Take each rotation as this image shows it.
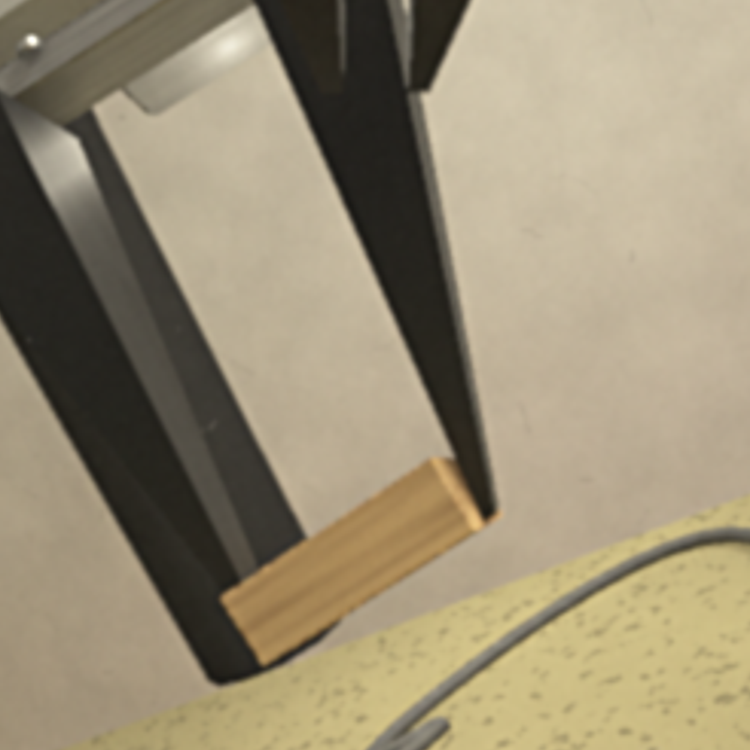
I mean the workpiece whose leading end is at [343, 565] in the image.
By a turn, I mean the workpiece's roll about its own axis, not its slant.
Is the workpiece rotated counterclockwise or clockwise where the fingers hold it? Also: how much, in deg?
counterclockwise, 8.2°
